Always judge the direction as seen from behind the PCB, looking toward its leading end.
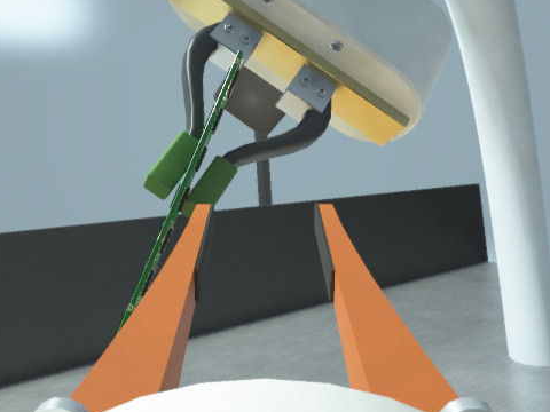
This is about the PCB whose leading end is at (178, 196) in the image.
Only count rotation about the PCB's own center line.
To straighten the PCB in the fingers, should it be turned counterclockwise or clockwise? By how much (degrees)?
counterclockwise, 12 deg
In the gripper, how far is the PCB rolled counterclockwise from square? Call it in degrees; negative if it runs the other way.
-12
